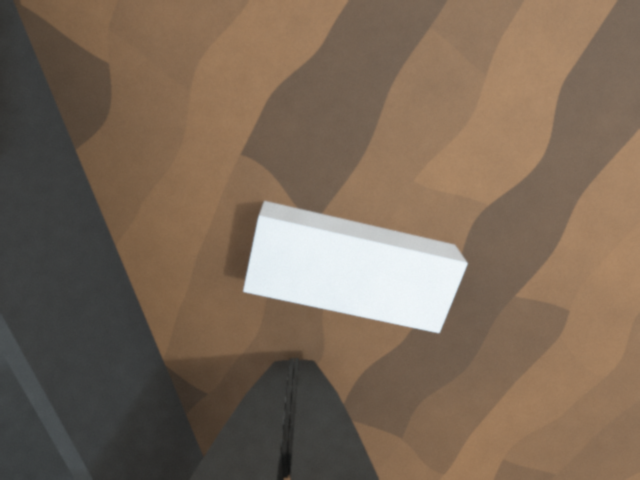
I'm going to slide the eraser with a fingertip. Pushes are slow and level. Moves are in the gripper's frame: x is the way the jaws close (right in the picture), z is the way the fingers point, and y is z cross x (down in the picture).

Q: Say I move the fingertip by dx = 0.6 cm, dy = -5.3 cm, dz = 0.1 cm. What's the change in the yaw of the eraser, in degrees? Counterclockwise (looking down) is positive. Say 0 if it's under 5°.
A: -48

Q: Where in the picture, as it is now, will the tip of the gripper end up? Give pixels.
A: (306, 210)

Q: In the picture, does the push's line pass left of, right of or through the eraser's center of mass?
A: Left of it

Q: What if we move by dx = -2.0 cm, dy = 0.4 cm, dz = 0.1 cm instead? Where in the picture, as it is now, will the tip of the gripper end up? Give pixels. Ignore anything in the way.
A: (235, 376)

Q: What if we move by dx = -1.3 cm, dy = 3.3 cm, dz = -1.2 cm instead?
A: (258, 475)

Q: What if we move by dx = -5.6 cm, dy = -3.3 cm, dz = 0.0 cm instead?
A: (97, 280)
